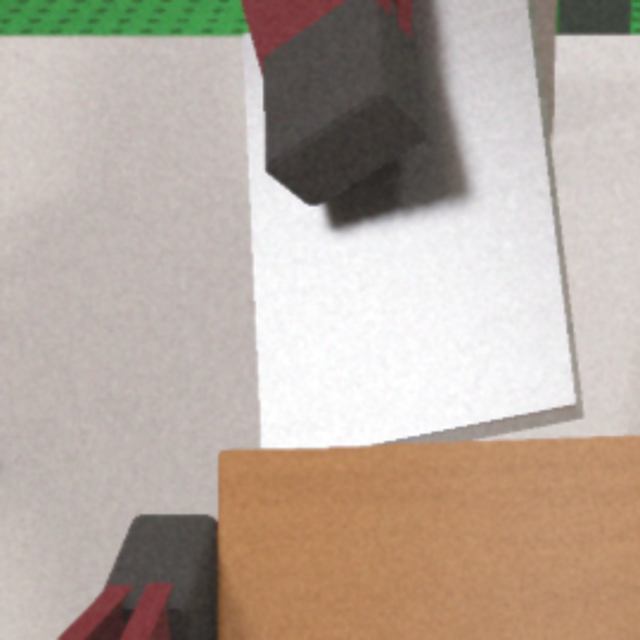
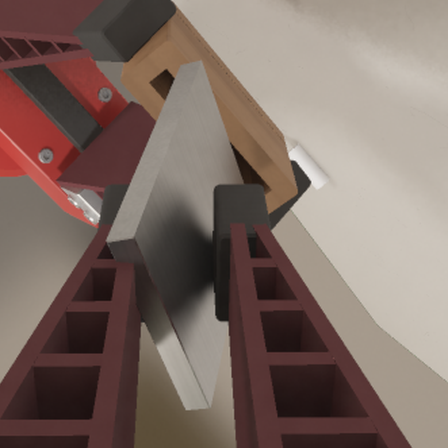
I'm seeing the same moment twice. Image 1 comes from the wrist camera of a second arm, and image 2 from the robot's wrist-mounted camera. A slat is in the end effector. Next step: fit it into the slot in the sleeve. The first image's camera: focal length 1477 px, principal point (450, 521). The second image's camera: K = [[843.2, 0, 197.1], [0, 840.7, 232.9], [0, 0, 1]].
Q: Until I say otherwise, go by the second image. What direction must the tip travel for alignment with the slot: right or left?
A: Left
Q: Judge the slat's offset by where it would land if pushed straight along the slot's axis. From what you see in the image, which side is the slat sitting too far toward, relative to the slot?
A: The right
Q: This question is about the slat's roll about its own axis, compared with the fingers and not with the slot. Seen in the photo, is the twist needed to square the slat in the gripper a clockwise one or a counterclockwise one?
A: It's a clockwise twist.
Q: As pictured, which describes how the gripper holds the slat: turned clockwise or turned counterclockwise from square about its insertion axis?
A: It's held turned counterclockwise from square.
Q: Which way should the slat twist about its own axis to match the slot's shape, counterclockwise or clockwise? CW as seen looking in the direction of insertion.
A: Counterclockwise
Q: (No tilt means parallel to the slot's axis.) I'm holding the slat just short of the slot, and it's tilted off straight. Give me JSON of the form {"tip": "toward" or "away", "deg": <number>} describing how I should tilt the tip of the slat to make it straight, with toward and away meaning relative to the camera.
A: {"tip": "away", "deg": 6}
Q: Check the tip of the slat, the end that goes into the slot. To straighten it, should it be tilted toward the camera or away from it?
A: Away from it
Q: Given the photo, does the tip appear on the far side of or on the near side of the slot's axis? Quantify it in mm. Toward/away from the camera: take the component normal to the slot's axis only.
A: Near side, 2.0 mm
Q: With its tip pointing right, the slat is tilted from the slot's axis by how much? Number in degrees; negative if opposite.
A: 11
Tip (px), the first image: (421, 443)
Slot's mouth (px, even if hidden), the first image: (435, 478)
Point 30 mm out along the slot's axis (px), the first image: (416, 248)
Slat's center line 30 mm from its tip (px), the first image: (399, 186)
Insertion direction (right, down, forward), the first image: [0.08, 0.85, -0.52]
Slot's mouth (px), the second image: (212, 138)
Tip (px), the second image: (218, 140)
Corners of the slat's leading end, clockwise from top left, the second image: (180, 64), (201, 59), (252, 208), (233, 211)
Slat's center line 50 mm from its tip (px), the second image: (166, 315)
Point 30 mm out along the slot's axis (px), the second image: (218, 210)
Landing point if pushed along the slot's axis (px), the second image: (217, 128)
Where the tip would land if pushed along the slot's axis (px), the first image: (425, 489)
